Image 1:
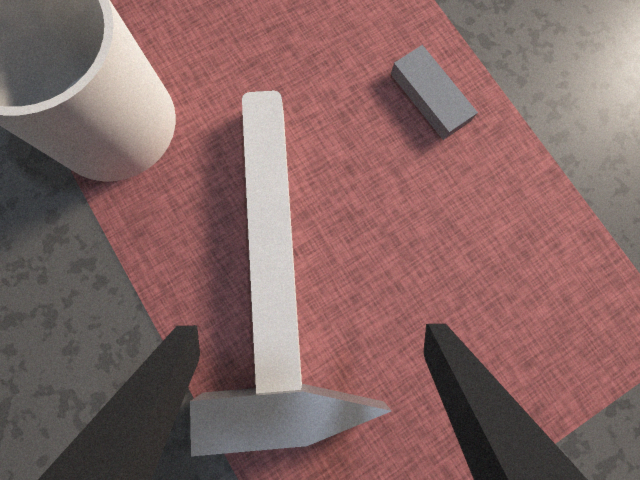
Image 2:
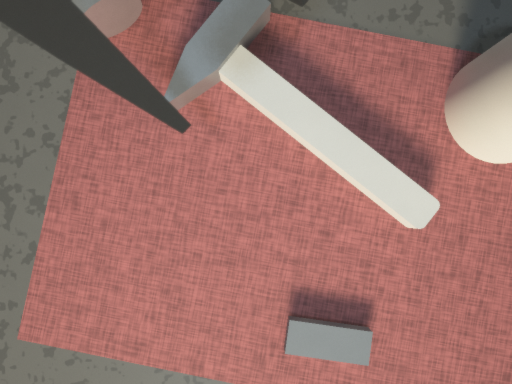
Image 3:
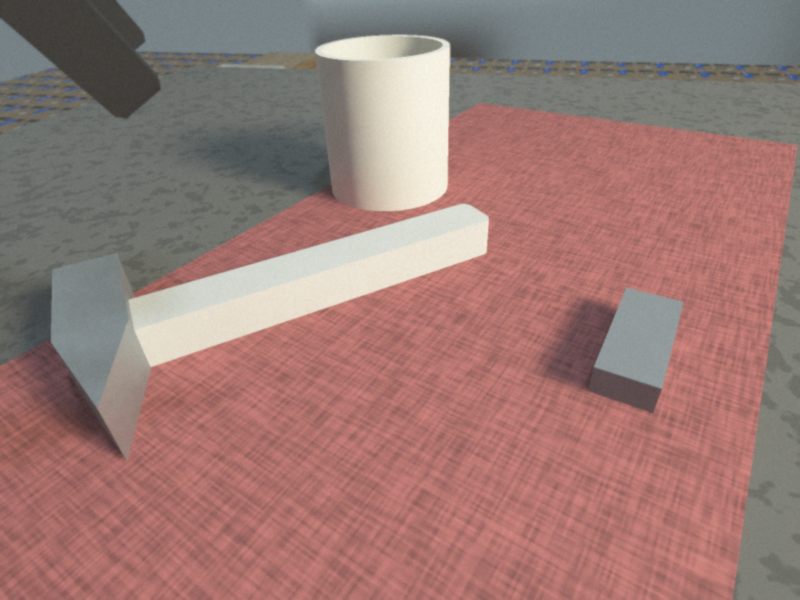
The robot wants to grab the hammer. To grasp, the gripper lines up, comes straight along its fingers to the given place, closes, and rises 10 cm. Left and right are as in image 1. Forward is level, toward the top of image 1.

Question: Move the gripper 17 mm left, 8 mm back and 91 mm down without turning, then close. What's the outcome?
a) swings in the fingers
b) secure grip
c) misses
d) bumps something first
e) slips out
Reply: b

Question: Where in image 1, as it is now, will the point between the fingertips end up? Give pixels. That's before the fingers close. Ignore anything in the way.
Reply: (278, 347)

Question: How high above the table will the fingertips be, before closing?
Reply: 7 mm
